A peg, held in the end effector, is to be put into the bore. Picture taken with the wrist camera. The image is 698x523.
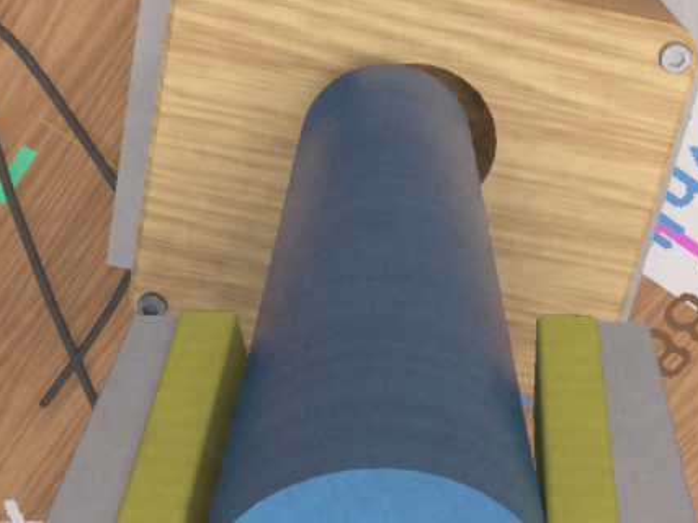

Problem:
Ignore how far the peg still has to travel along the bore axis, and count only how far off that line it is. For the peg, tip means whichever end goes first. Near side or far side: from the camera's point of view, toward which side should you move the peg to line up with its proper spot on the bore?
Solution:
Far side
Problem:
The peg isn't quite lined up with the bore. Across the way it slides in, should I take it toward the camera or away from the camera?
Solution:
away
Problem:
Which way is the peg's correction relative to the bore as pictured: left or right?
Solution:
Right
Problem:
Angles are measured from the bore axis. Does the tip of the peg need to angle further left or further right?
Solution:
Further right
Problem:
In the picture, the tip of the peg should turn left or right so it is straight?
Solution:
right
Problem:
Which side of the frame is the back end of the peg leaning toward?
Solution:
Right
